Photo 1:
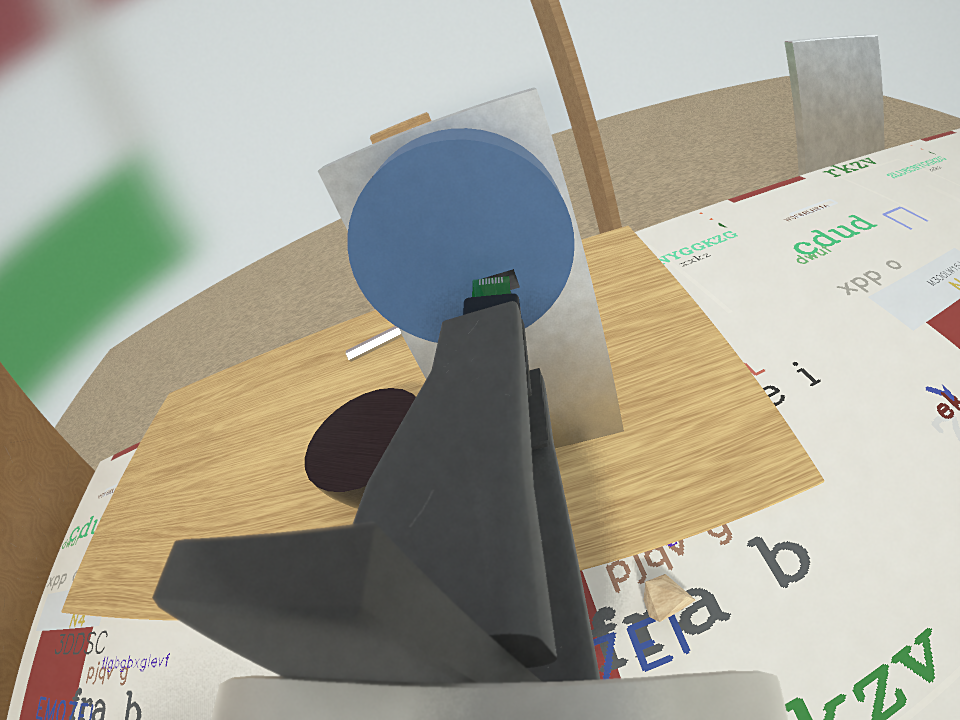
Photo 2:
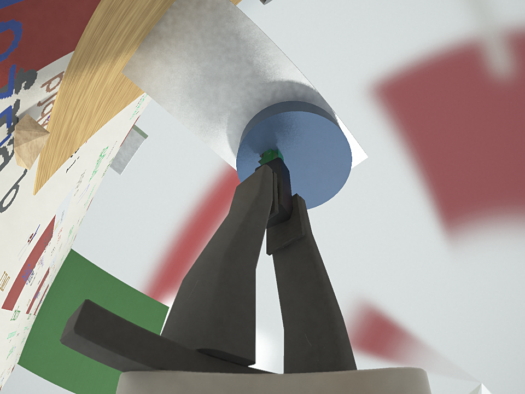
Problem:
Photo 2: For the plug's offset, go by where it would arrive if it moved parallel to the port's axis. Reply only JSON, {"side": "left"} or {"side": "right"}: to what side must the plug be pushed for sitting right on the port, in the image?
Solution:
{"side": "left"}
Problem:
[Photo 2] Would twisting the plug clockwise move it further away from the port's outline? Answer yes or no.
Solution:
Yes
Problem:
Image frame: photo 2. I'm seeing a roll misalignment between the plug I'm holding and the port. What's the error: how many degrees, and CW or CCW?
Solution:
13° CW
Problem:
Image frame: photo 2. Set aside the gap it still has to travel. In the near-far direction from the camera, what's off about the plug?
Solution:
It's too near the camera.
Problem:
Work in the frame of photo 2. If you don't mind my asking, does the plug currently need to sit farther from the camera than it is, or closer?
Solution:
farther
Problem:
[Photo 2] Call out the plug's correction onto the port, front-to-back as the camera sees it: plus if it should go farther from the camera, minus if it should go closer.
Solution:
+1.8 mm
